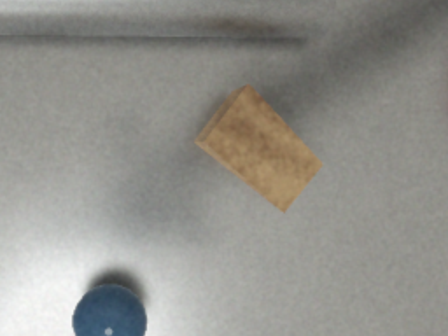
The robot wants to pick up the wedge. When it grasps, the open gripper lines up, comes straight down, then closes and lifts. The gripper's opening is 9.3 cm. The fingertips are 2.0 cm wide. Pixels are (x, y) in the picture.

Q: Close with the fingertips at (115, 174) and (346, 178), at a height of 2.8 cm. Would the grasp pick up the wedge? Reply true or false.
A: false
